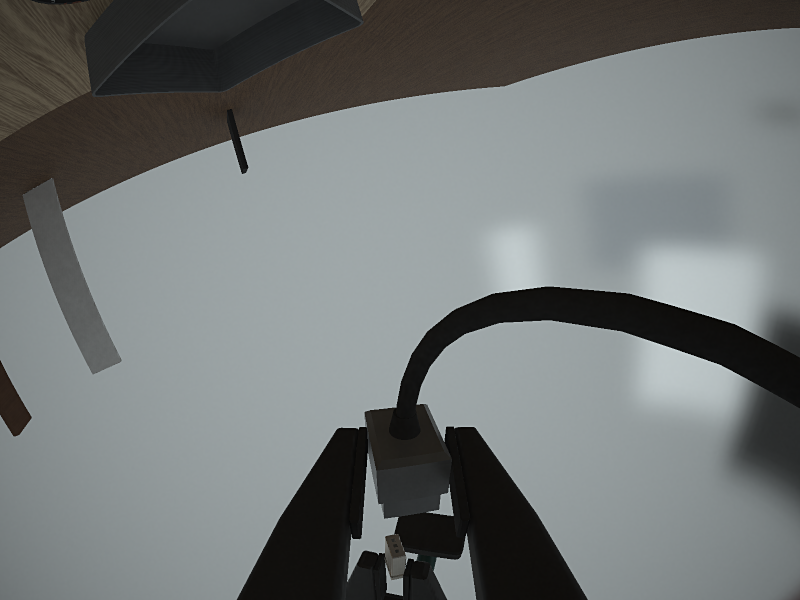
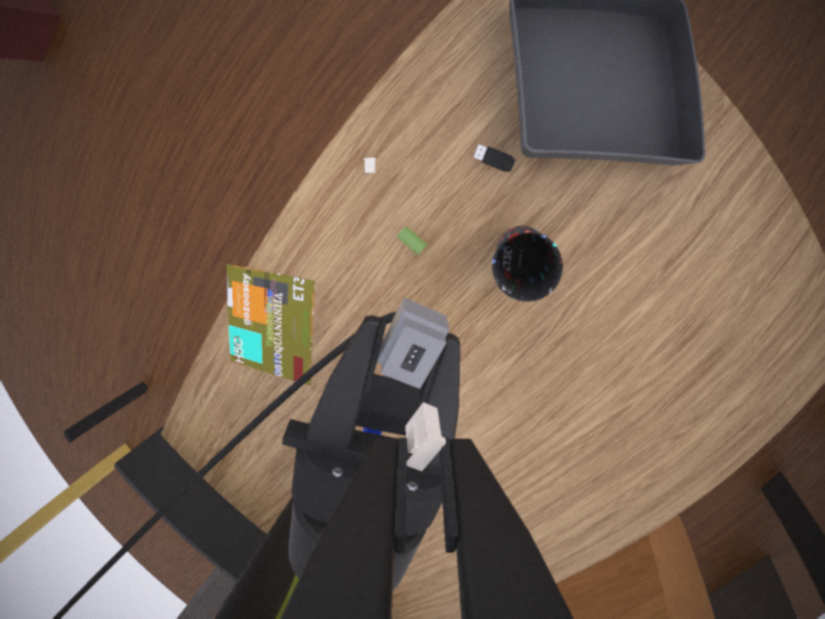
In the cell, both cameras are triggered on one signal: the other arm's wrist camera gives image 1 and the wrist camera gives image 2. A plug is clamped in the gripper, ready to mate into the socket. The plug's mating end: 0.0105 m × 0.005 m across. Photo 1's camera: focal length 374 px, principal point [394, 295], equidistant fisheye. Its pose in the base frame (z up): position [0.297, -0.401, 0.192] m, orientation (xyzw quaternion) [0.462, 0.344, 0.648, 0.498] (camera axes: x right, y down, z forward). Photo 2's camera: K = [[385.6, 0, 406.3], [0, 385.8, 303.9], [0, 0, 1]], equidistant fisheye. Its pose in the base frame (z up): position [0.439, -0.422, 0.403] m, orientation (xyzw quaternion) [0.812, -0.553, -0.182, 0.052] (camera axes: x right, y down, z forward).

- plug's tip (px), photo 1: [395, 545]
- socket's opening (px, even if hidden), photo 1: [404, 488]
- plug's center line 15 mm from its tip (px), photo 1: [394, 565]
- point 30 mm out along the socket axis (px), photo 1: [403, 540]
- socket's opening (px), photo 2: [412, 358]
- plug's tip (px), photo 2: [421, 417]
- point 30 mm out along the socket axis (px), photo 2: [413, 409]
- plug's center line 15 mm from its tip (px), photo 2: [424, 452]
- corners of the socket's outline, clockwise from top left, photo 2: [412, 343], [426, 349], [413, 373], [399, 367]
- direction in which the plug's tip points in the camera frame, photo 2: [-0.03, -0.38, 0.92]
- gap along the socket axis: 29.6 mm
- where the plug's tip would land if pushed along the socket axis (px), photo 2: [419, 366]
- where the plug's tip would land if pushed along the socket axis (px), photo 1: [394, 494]

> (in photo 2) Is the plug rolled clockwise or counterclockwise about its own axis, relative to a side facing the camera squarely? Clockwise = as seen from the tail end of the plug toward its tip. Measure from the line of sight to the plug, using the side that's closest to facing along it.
clockwise

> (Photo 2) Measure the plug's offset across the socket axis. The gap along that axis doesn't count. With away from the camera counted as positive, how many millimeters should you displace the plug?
-3.4 mm

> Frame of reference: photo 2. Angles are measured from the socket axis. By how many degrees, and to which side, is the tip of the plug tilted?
2° to the left

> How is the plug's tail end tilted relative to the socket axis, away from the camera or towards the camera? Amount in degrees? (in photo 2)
away, 1 deg

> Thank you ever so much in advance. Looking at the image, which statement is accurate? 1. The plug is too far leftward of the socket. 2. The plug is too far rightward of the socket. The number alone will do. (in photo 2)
2

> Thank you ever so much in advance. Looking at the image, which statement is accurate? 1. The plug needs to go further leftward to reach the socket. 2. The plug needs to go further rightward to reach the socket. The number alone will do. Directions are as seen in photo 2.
1

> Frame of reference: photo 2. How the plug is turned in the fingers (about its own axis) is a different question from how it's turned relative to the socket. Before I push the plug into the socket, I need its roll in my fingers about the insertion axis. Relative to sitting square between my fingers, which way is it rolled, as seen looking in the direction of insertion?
Clockwise

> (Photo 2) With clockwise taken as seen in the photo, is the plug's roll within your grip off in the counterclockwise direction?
No

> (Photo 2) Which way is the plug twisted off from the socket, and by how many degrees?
Clockwise, 5°

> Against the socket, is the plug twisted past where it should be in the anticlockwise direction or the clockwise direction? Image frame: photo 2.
clockwise
